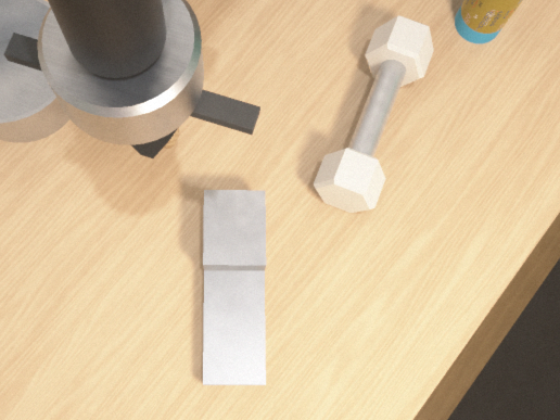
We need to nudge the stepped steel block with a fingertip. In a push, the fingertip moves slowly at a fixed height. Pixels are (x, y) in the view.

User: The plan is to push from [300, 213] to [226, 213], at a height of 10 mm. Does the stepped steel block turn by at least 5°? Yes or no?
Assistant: Yes
